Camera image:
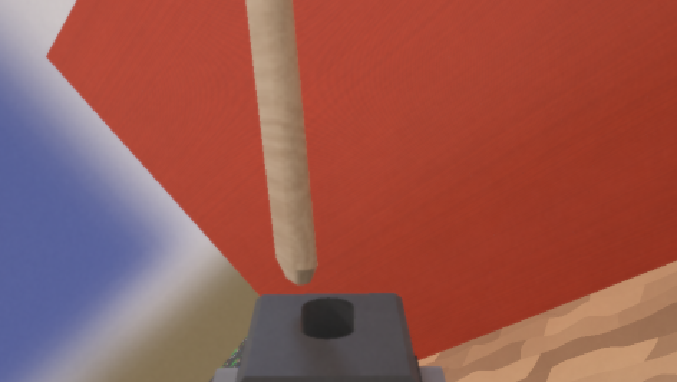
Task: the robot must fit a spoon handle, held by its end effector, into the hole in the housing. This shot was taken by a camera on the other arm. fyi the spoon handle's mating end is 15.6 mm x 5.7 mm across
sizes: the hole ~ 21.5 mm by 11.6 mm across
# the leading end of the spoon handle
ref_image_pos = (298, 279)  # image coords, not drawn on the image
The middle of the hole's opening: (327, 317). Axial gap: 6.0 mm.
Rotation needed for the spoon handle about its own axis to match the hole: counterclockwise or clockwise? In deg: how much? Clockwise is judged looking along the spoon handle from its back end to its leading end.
clockwise, 22°
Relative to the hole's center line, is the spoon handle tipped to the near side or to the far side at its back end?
far side
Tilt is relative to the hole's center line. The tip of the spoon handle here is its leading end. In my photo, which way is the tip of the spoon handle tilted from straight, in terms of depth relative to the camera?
Toward the camera
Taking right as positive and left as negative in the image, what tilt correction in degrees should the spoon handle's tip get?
-4°
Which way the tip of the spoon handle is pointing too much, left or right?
It points too much to the right.
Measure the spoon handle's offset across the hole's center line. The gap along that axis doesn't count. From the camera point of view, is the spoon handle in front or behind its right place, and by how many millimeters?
Behind, 7 mm
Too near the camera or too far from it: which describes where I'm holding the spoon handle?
Too far from it.
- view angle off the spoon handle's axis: 74°
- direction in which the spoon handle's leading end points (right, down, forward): [0.09, 0.91, 0.39]
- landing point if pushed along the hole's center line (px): (299, 304)
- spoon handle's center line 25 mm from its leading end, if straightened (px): (294, 161)
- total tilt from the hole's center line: 6°
